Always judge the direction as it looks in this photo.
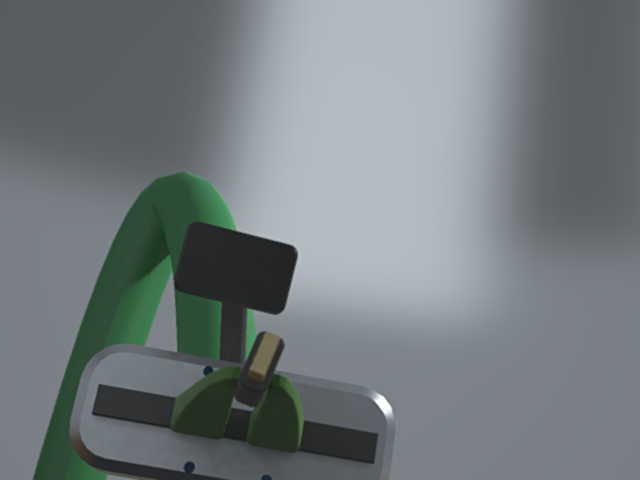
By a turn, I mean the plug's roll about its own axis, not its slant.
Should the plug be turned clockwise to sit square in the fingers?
No
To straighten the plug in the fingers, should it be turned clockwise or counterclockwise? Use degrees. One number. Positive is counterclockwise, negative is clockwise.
12
